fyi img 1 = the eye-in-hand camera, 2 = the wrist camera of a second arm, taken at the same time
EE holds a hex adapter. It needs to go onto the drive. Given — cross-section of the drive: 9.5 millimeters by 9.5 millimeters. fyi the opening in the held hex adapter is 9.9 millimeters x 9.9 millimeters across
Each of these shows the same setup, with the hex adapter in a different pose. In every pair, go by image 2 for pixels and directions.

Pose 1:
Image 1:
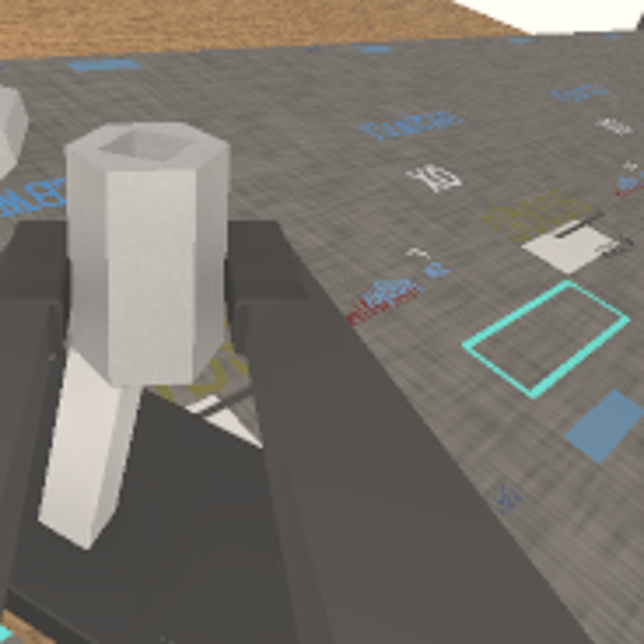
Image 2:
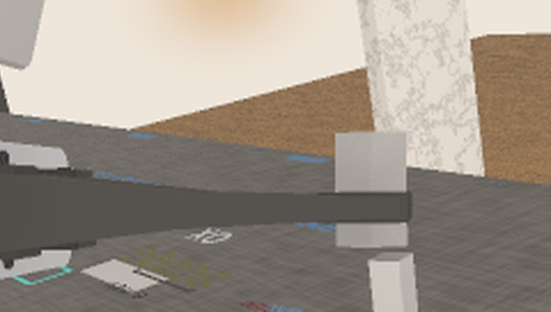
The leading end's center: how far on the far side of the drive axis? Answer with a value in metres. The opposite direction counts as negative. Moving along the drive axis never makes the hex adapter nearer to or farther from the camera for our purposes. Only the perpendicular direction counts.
-0.0045

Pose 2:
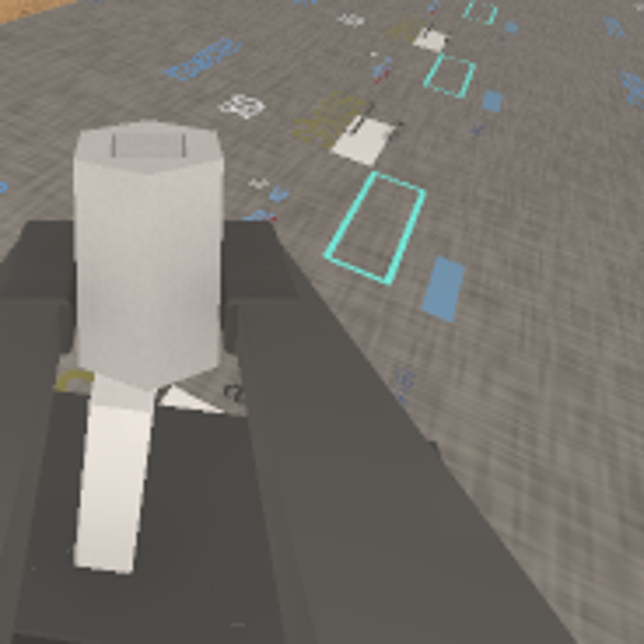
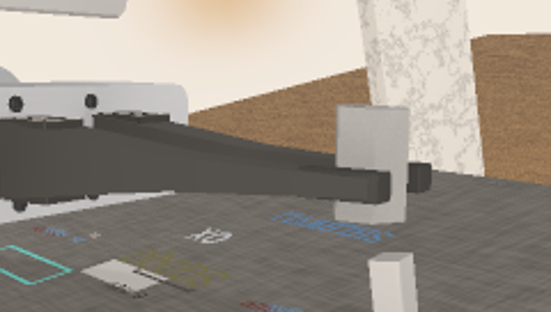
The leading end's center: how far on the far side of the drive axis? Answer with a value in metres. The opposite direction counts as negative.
-0.0004

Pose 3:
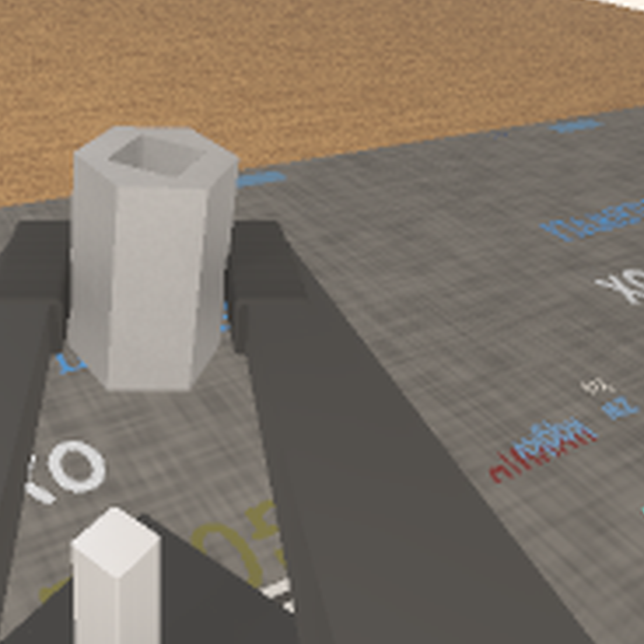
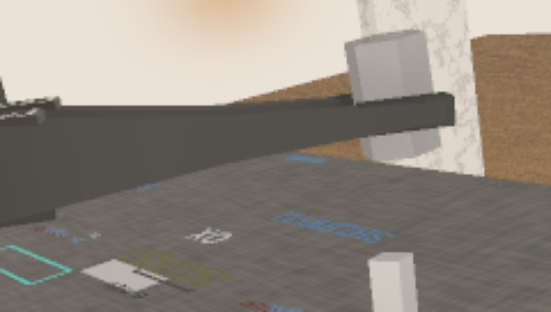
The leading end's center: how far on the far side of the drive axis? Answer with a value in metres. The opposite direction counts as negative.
-0.0030

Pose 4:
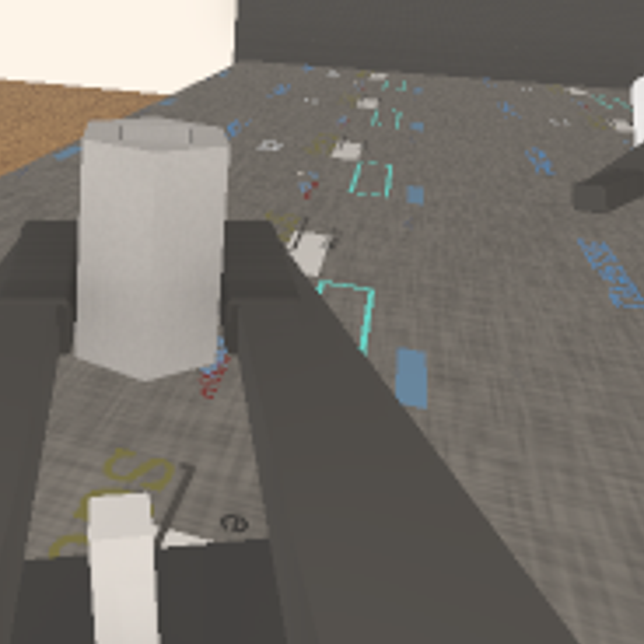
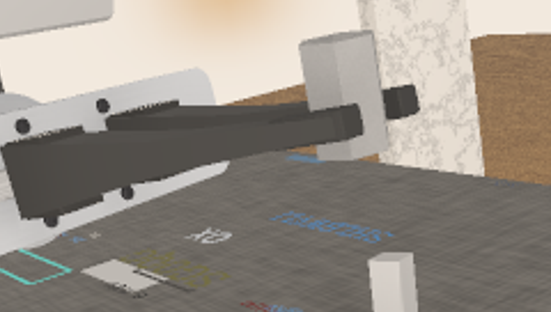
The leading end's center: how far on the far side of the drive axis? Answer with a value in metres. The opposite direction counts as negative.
-0.0020

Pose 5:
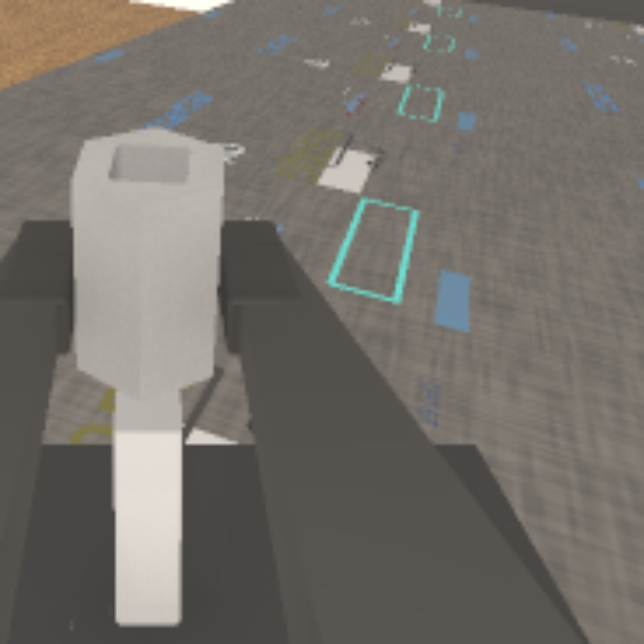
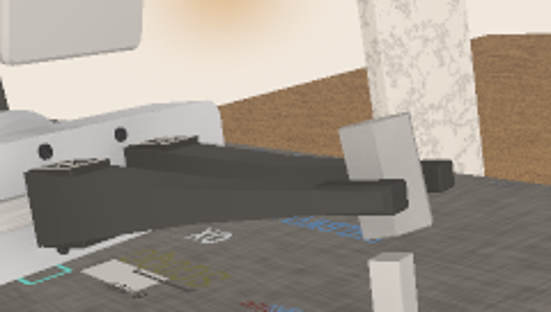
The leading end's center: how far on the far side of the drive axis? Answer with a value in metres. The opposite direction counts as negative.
-0.0015

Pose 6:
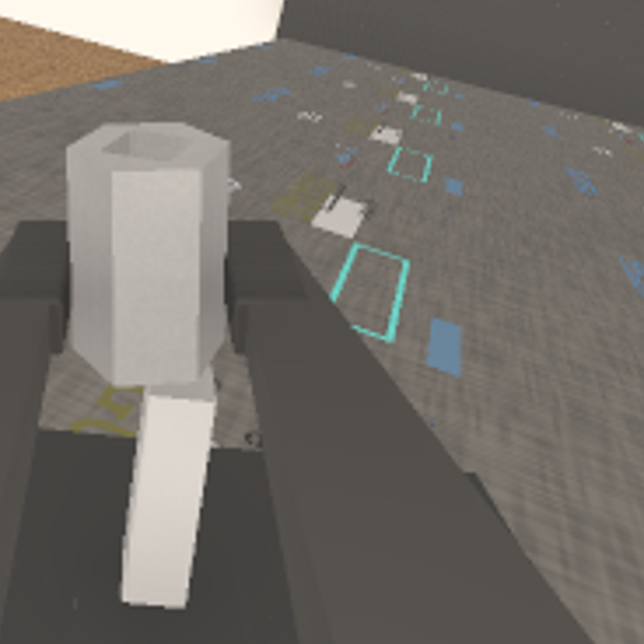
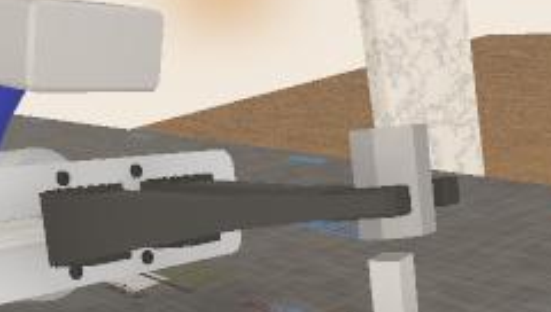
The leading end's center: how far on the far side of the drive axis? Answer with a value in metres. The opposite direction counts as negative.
0.0045
